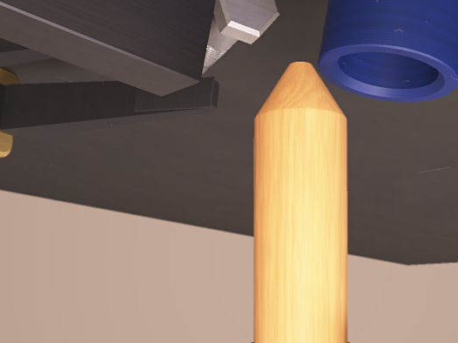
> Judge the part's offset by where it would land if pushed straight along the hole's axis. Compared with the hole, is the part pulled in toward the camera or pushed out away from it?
Pulled in
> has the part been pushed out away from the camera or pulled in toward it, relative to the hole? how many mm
pulled in toward the camera, 2.0 mm
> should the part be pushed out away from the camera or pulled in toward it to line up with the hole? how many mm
pushed out away from the camera, 2.0 mm
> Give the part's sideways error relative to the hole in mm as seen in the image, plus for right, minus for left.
-22.9 mm
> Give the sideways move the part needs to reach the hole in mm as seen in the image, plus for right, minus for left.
+22.9 mm
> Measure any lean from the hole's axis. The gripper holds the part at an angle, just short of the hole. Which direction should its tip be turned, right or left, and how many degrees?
Right, 10 degrees
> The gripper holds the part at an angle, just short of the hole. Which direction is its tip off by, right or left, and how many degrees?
Left, 10 degrees
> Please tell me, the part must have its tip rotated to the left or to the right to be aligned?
To the right.
